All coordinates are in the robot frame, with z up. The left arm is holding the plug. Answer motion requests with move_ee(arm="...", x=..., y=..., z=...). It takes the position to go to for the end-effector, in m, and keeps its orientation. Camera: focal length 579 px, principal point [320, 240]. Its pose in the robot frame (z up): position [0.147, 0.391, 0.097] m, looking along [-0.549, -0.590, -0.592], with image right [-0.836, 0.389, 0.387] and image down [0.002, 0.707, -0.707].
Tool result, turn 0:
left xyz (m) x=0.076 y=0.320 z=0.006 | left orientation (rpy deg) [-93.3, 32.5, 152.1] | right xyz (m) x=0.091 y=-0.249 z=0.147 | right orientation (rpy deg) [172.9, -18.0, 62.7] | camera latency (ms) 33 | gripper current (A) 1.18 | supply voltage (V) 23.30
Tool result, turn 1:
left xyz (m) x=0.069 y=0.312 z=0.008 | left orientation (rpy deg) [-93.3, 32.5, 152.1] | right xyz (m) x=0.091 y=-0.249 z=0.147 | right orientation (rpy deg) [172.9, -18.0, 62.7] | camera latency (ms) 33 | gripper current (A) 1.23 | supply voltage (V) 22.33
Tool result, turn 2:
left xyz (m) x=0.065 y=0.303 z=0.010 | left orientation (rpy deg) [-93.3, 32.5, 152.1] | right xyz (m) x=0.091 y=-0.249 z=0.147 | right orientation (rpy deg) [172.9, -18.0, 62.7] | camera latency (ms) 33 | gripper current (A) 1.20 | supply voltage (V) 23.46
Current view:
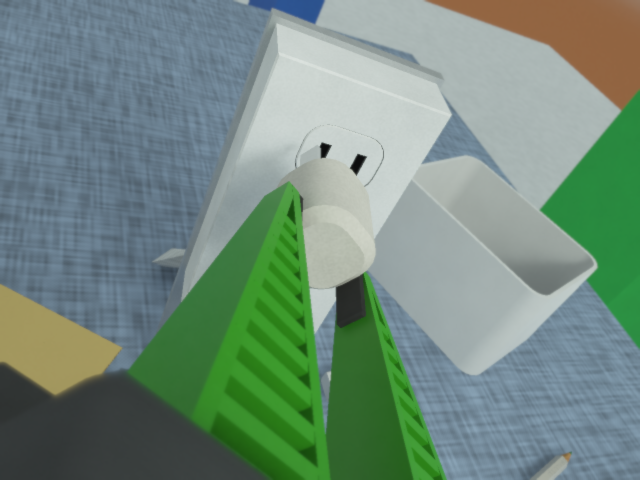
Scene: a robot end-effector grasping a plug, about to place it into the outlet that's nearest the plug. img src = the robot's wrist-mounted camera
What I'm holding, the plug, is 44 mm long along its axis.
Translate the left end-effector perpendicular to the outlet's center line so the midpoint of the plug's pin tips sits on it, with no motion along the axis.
move_ee(arm="left", x=0.057, y=0.306, z=0.007)
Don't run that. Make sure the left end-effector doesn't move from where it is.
move_ee(arm="left", x=0.065, y=0.303, z=0.010)
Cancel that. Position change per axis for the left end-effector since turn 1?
x=-0.004 y=-0.009 z=0.002
